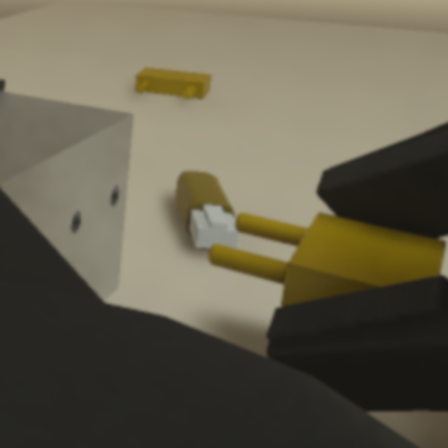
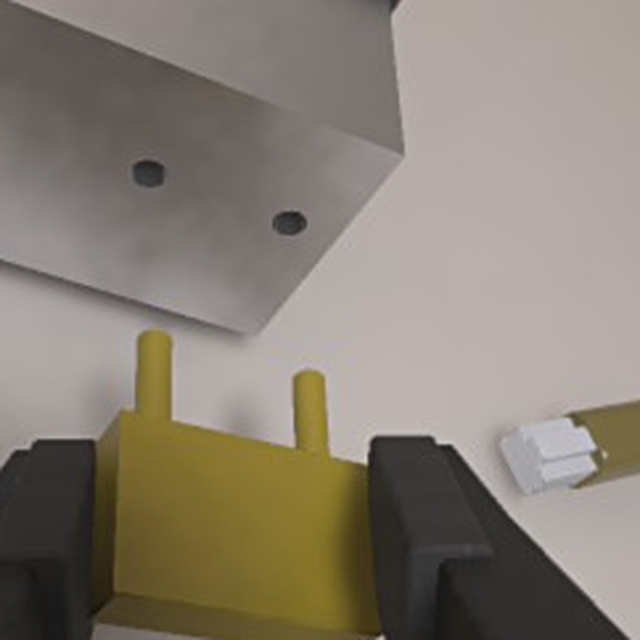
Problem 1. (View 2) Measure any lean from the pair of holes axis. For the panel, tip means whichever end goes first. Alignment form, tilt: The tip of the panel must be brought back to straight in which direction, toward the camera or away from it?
The tip must be brought back 2° away from the camera.
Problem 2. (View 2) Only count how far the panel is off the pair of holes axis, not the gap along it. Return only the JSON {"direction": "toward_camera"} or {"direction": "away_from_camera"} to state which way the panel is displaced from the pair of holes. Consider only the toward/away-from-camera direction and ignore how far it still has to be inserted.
{"direction": "away_from_camera"}
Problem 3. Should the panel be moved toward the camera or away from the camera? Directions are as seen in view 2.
toward the camera
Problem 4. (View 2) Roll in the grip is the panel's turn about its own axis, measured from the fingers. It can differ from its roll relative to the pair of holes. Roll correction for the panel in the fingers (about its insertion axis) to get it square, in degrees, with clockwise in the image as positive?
-26°
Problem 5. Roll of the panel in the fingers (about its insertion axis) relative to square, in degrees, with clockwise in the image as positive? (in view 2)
26°
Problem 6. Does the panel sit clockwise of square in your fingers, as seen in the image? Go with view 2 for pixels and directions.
Yes
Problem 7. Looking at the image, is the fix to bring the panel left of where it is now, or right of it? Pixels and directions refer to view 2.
The fix is to bring it left.
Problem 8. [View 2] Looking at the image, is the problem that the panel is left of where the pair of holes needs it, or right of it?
It's right of it.
